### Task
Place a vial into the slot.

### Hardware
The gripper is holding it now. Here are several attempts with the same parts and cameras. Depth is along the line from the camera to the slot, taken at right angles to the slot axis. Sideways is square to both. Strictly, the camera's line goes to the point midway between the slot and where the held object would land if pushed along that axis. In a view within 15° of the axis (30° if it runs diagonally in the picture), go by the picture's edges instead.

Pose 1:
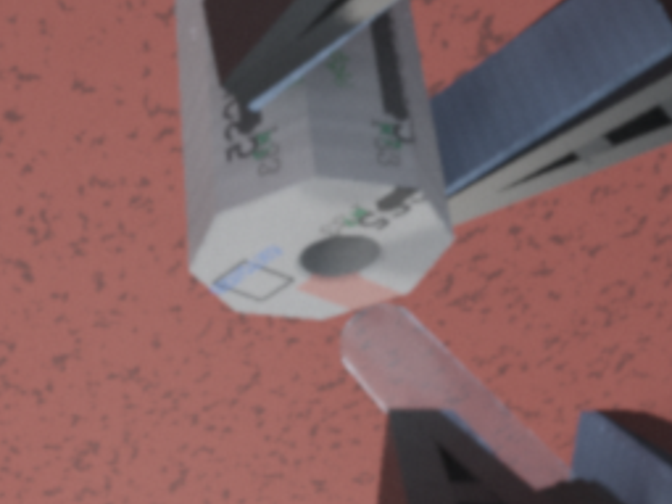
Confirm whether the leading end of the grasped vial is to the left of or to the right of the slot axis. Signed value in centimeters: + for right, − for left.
0.26

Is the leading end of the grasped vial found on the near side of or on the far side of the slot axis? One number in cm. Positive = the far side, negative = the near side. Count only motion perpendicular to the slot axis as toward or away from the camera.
-0.11

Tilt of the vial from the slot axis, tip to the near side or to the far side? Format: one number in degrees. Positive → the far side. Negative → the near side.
28

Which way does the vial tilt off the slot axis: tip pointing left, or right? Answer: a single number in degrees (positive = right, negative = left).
-21
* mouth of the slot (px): (340, 259)

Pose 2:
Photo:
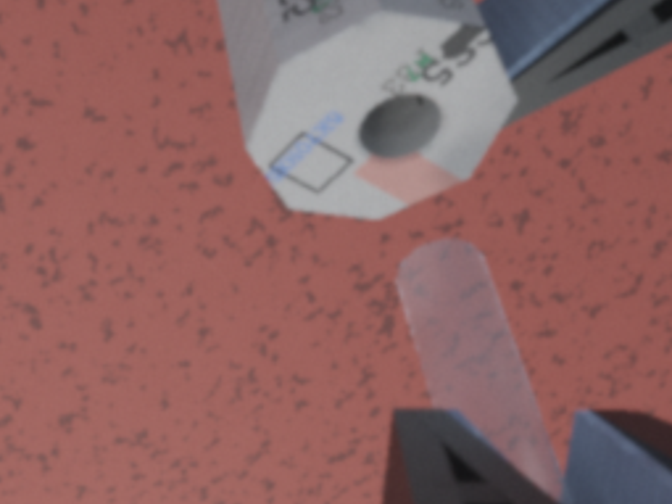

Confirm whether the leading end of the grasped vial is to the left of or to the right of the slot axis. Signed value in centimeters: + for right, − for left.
-0.07

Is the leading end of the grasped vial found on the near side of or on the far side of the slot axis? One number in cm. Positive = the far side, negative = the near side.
0.14

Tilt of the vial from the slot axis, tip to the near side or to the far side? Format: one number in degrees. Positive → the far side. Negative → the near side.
-4

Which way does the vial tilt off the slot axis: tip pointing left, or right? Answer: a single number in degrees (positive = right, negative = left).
0
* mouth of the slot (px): (400, 129)

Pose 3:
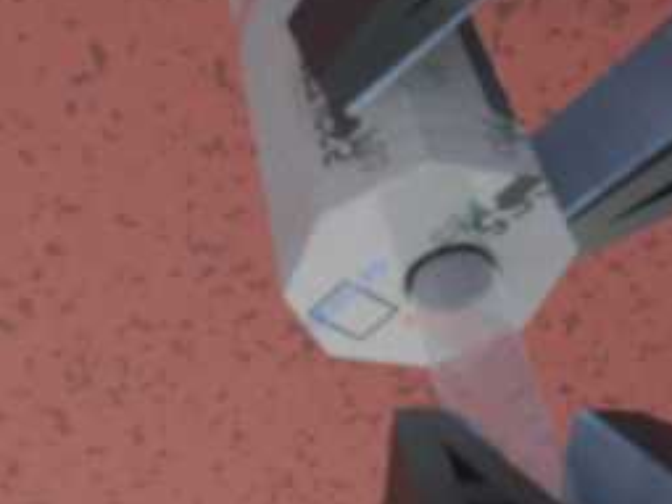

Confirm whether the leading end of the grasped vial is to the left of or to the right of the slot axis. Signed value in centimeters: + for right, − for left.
0.00

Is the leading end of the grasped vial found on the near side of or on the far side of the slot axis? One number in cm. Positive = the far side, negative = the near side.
0.00

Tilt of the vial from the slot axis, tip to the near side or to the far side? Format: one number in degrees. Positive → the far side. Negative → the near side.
0

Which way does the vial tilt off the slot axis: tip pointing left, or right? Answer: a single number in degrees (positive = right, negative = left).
0
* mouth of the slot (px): (450, 279)

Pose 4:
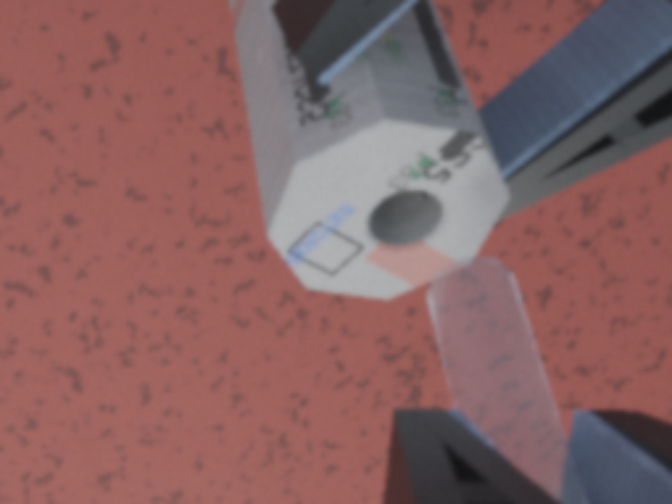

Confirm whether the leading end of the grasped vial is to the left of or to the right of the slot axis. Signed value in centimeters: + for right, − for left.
0.45

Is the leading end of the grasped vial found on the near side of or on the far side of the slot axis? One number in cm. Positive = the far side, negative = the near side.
-0.94

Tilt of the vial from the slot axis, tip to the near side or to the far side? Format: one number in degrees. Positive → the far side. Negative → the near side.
2

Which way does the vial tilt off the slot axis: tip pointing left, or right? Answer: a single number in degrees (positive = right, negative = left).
2
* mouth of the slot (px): (406, 221)

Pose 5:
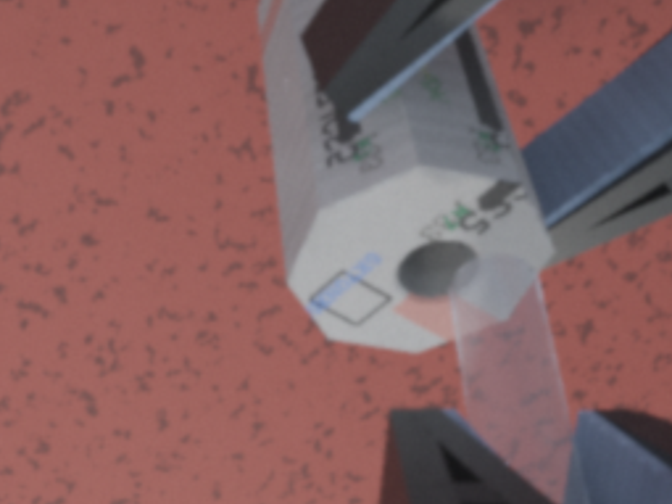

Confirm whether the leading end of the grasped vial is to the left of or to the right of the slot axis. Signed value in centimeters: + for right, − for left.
0.52

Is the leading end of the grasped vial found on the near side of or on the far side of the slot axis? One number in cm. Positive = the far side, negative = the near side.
-0.64

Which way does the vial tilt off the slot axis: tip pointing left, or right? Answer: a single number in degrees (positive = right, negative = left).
4
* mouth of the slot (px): (438, 272)
